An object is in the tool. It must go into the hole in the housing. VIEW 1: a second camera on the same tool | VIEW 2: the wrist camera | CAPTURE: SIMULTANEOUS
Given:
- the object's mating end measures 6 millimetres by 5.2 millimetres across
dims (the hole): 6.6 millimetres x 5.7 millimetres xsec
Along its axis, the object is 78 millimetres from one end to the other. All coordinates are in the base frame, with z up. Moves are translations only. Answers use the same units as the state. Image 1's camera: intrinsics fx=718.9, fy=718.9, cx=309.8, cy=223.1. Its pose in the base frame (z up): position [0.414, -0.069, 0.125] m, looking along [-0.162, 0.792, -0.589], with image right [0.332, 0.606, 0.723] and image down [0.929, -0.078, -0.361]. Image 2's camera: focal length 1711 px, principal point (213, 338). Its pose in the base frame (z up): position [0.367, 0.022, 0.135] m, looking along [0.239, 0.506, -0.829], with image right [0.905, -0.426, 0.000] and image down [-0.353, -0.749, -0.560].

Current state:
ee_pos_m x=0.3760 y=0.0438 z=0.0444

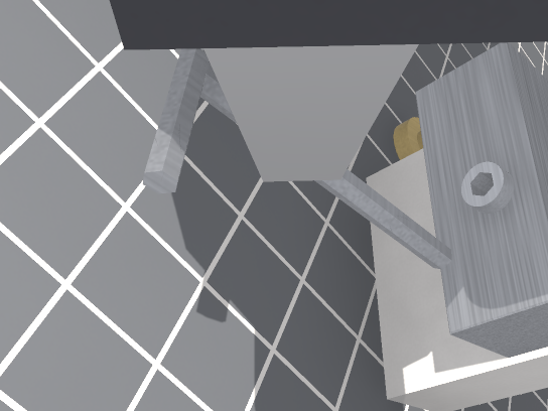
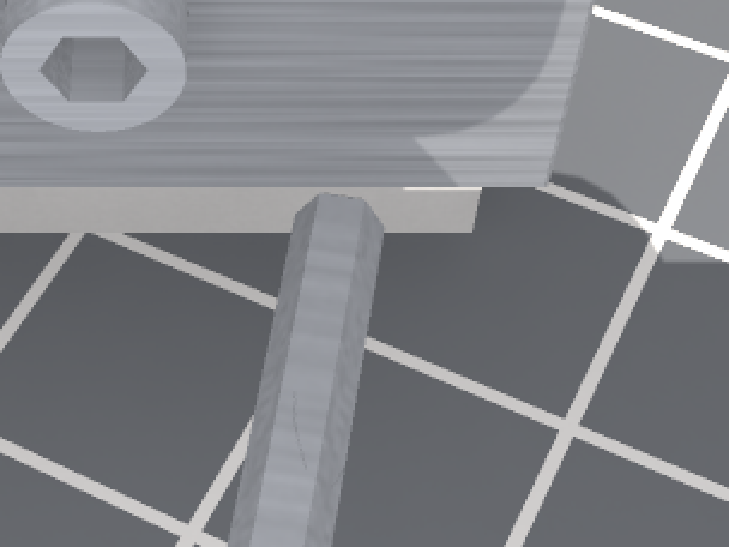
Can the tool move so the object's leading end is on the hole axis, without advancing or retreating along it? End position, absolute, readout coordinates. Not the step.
x=0.3618 y=0.0505 z=0.0567

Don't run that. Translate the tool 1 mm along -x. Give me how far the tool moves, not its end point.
x=-0.0010 y=0.0000 z=0.0000
